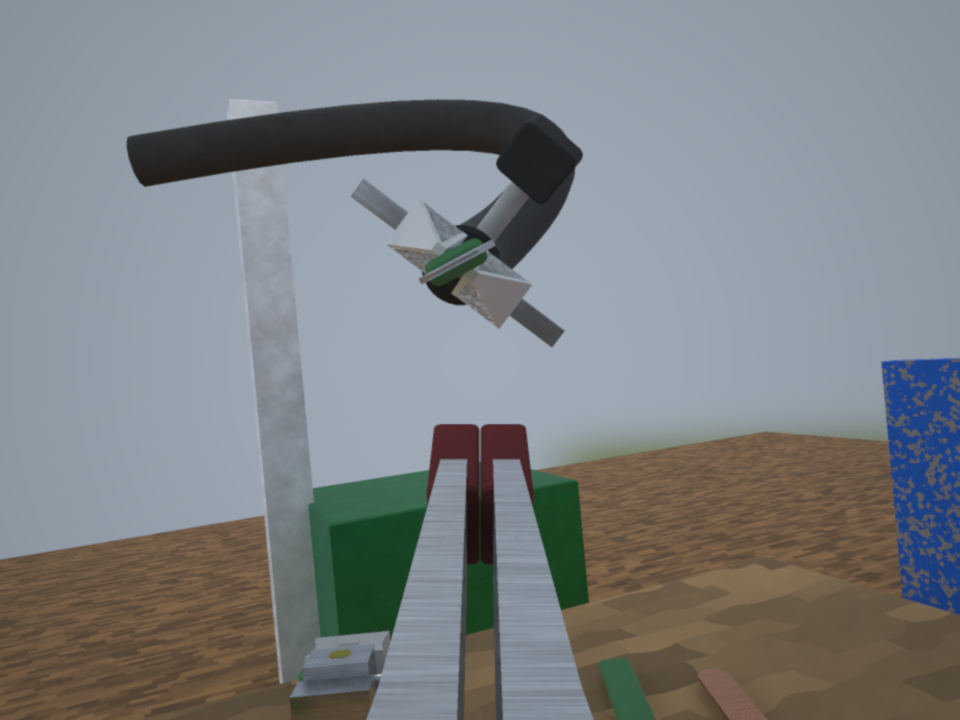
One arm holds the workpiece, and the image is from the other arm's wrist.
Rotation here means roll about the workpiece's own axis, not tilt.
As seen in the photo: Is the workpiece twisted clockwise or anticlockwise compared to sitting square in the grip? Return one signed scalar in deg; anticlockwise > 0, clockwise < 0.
-25.6
